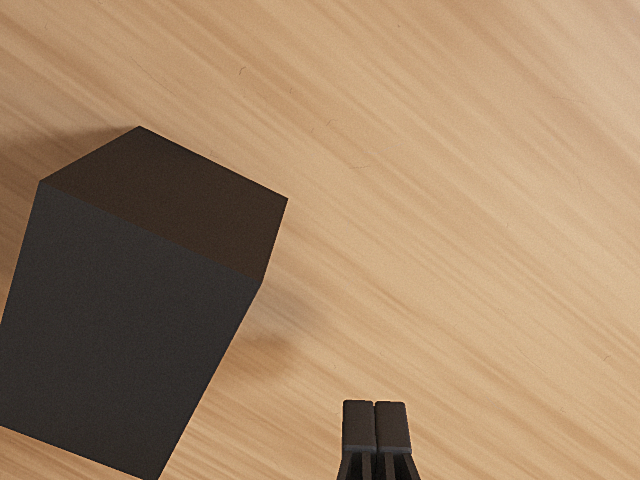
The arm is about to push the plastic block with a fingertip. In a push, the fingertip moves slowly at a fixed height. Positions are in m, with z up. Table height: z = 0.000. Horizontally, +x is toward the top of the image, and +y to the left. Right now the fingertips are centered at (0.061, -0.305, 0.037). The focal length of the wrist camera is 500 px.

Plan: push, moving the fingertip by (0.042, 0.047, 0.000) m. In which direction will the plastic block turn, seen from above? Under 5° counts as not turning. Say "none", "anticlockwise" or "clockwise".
anticlockwise
